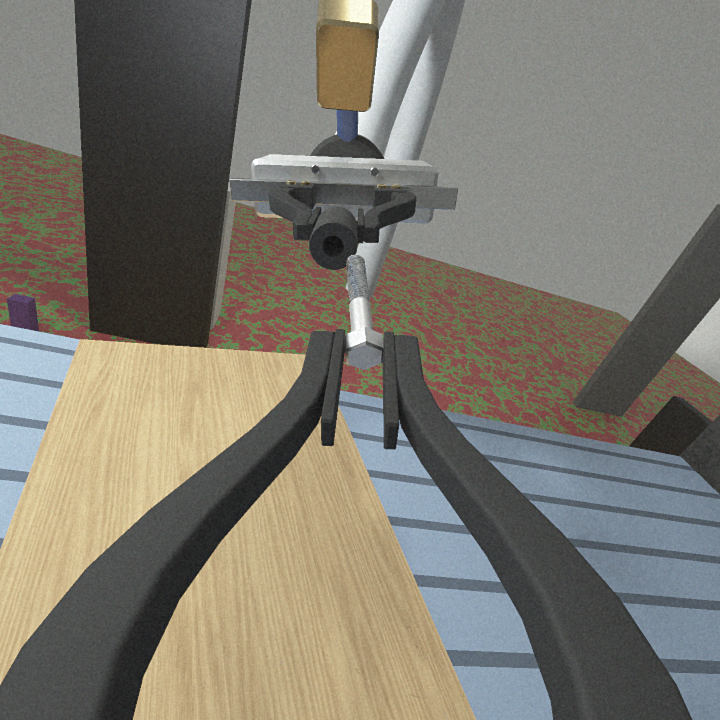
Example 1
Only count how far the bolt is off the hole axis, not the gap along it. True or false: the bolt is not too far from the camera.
False

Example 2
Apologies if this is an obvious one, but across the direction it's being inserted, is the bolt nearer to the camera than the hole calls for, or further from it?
further

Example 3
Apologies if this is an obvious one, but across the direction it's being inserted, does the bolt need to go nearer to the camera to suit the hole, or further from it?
nearer

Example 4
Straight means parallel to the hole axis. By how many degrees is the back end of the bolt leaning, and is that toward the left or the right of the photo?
6°, toward the right.

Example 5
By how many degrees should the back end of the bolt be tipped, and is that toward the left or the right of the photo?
6°, toward the left.

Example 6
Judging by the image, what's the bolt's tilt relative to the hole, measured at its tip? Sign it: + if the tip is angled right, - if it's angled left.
-6°

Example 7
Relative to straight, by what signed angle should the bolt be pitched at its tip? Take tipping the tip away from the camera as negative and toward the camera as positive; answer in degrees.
-17°

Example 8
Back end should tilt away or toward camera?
toward

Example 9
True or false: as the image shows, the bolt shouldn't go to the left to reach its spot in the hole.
False
